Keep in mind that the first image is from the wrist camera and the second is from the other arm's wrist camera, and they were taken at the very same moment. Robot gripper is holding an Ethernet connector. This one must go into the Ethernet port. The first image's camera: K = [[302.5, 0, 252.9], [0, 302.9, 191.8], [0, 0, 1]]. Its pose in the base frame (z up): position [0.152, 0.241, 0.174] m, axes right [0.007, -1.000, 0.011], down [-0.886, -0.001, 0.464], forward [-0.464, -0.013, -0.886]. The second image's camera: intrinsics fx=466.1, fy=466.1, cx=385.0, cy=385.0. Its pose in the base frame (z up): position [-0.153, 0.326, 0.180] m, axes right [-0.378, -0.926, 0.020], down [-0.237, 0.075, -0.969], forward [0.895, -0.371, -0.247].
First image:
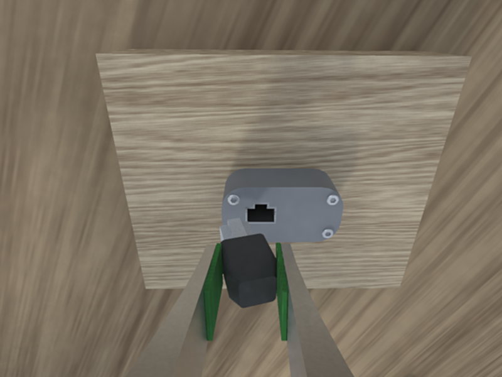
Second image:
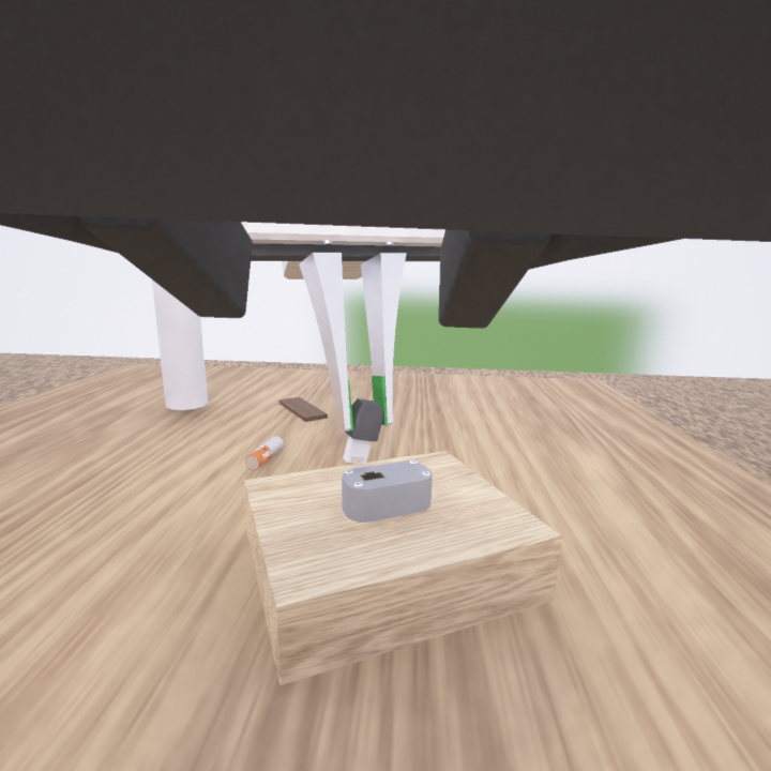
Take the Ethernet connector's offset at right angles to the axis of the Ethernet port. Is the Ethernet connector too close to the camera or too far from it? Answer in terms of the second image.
Too close
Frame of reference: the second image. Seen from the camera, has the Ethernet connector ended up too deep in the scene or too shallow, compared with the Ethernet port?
Too shallow
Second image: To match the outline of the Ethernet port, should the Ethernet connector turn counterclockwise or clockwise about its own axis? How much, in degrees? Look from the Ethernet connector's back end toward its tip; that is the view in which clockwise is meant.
Clockwise, 2 degrees
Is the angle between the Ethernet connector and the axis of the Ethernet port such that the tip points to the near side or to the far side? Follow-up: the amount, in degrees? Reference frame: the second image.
Near side, 6 degrees
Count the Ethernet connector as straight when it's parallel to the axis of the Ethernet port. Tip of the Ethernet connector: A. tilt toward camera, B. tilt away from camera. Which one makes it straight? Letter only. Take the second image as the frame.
B
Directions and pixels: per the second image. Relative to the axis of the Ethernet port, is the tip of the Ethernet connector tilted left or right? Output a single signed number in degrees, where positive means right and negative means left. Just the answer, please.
-13
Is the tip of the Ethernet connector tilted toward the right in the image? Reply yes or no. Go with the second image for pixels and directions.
no
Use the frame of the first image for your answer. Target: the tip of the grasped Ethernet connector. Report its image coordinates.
(234, 229)
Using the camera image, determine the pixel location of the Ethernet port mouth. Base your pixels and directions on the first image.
(260, 215)
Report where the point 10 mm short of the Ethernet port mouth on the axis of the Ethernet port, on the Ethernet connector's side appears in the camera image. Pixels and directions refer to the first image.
(261, 228)
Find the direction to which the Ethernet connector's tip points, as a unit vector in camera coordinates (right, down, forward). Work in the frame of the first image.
[-0.26, -0.43, 0.86]
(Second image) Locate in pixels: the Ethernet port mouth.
(372, 476)
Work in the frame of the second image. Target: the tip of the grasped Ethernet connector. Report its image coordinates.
(354, 461)
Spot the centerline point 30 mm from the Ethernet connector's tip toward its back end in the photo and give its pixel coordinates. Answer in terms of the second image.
(367, 411)
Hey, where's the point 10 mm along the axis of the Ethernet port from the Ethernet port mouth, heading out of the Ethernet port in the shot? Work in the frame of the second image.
(372, 460)
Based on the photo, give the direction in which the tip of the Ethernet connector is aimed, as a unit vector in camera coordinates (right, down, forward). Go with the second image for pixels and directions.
[-0.25, 0.96, 0.13]
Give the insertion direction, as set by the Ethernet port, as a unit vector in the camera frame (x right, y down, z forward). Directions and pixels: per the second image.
[-0.02, 0.97, 0.25]
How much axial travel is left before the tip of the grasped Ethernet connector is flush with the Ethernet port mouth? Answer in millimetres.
11 mm
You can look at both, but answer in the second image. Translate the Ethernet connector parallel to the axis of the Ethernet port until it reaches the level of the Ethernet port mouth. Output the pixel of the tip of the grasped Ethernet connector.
(354, 479)
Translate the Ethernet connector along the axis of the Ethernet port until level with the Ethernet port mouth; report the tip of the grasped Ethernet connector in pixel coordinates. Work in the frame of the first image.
(235, 215)
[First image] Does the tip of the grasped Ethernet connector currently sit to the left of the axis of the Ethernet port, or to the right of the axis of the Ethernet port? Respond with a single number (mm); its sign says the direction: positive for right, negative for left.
-11
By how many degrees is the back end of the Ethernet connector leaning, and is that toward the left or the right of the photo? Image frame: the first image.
15°, toward the right.
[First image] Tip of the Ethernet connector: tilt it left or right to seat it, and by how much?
Right by 15°
